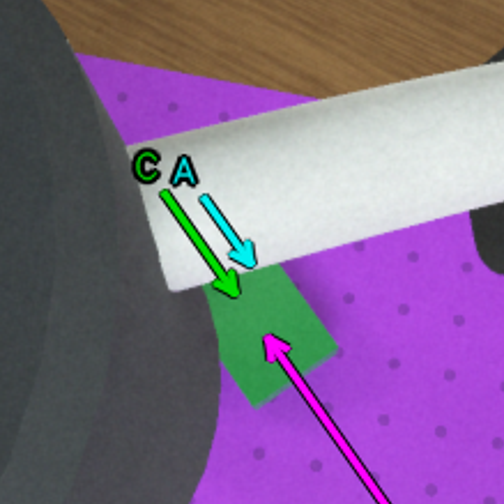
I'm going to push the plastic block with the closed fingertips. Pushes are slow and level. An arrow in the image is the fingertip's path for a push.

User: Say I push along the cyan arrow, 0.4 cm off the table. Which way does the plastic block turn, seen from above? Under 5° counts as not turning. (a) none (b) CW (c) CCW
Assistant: b
